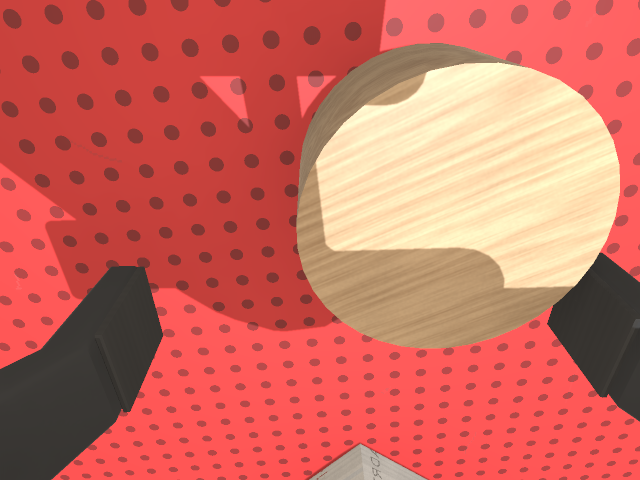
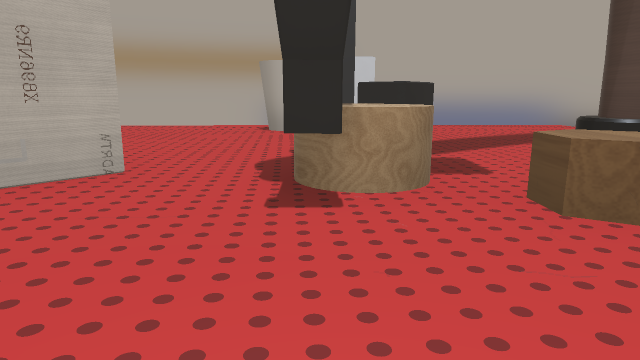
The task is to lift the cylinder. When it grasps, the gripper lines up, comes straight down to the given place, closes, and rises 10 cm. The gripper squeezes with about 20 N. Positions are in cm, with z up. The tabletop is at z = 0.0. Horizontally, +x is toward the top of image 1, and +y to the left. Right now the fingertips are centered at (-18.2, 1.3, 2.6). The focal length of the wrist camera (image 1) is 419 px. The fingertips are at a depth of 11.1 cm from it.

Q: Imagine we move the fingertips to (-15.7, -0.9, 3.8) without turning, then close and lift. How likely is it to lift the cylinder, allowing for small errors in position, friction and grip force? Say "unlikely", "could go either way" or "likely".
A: could go either way

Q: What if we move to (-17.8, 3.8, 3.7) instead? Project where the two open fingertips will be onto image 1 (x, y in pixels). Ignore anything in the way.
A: (32, 320) and (483, 307)

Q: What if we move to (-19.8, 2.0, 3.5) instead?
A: (129, 371) and (530, 359)

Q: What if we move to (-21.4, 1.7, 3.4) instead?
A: (155, 406) and (526, 394)
